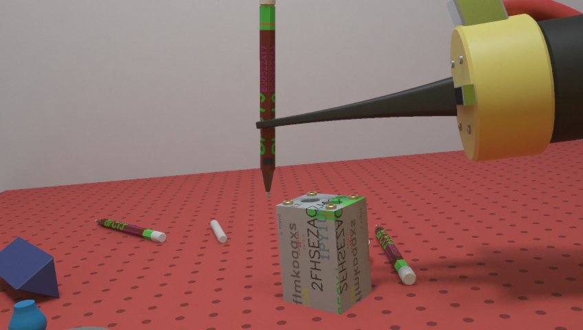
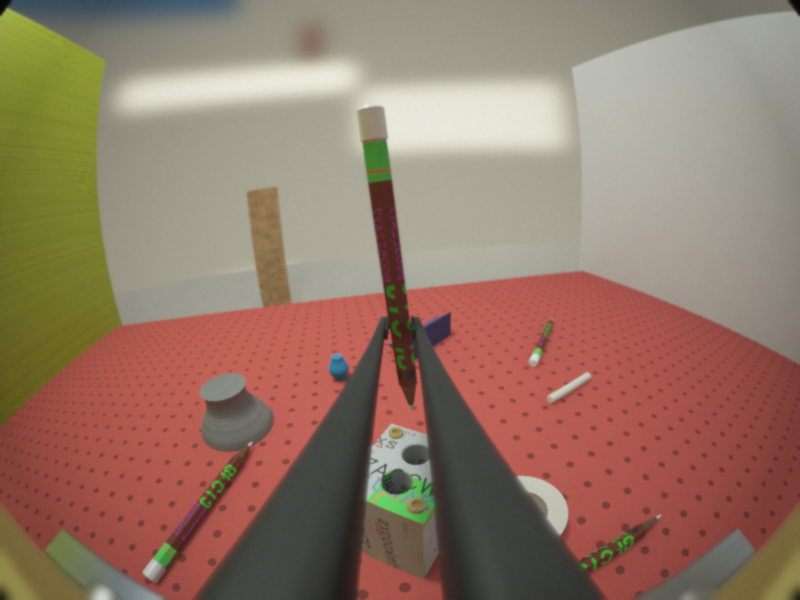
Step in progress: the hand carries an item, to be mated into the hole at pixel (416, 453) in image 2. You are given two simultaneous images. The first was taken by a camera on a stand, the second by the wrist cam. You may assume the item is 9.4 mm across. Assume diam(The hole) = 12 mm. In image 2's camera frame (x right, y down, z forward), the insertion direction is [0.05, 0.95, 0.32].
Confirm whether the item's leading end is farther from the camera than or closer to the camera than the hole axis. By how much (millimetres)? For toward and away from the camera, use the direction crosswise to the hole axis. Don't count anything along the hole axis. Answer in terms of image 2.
Farther, 26.5 mm
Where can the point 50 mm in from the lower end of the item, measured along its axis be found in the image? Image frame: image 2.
(399, 319)
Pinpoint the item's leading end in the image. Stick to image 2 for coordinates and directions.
(412, 410)
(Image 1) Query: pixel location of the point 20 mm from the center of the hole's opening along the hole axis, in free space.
(307, 168)
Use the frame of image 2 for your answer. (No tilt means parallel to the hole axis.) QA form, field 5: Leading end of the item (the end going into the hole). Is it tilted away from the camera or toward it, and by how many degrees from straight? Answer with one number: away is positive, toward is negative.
5.7°
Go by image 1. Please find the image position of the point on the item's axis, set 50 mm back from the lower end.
(267, 119)
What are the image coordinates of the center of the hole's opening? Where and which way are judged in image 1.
(310, 200)
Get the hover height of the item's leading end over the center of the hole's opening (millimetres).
2.3 mm
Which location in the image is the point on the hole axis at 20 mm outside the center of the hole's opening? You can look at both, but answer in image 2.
(415, 418)
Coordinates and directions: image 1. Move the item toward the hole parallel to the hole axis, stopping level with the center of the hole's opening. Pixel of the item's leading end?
(268, 202)
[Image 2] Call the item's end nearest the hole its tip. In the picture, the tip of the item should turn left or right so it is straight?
left
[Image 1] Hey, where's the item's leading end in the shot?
(267, 198)
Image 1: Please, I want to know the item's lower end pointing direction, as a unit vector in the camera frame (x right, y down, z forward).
[-0.01, 0.97, 0.24]
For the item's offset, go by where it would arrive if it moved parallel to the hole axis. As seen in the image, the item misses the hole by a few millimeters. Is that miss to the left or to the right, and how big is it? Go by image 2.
To the left, 1.2 mm
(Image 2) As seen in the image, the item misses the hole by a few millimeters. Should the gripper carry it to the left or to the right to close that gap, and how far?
To the right, 1.2 mm
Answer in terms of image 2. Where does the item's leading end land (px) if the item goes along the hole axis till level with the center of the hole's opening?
(412, 414)
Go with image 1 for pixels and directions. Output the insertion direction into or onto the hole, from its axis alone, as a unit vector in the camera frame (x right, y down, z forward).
[0.08, 0.98, 0.16]
